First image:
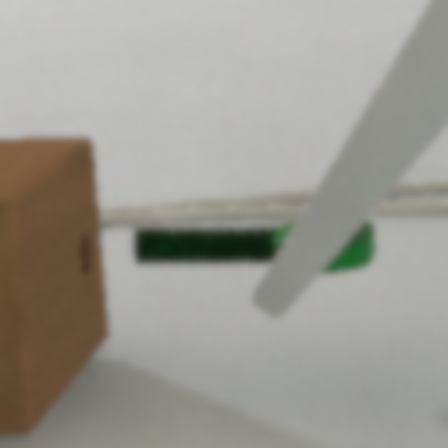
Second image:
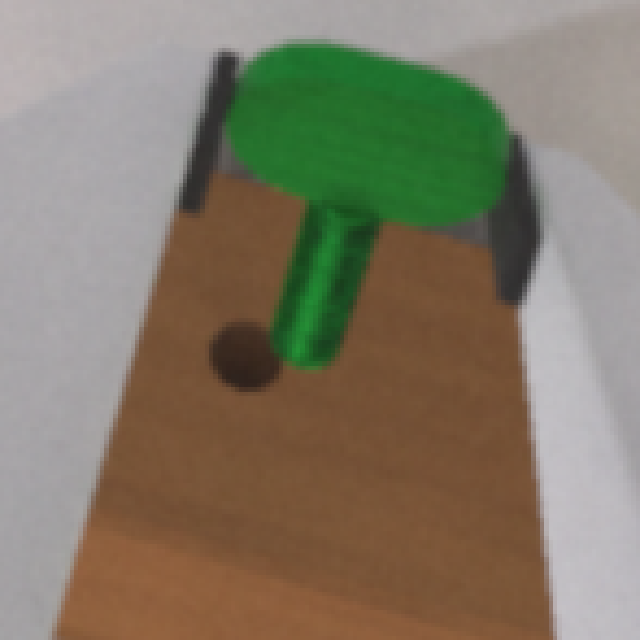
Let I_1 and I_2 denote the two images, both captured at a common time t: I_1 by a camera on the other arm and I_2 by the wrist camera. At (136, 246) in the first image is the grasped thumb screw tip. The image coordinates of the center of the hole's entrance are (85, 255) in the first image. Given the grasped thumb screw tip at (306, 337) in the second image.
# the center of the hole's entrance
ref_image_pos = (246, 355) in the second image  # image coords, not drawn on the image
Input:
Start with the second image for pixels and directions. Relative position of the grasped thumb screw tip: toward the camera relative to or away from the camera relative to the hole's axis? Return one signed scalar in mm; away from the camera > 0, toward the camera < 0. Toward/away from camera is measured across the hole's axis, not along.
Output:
-1.7
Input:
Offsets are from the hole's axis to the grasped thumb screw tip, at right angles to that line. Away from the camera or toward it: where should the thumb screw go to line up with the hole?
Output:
Away from it
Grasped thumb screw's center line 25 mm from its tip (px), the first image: (341, 244)
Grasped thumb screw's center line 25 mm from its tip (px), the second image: (374, 113)
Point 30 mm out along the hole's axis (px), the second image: (334, 99)
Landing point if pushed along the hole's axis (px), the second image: (284, 394)
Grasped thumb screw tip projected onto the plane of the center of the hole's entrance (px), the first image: (78, 246)
